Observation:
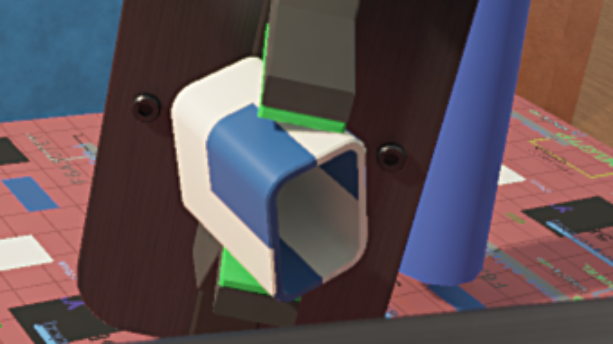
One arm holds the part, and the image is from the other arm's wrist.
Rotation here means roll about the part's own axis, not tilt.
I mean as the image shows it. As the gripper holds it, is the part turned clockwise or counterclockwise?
counterclockwise
